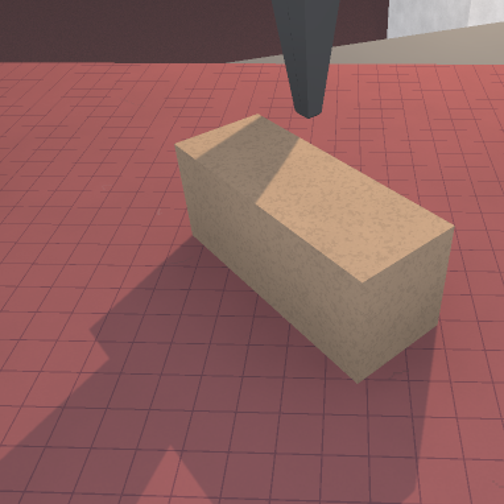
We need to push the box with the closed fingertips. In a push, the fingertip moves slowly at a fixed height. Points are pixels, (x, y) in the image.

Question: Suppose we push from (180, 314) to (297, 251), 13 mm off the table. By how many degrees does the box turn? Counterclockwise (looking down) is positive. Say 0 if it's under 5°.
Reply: 0
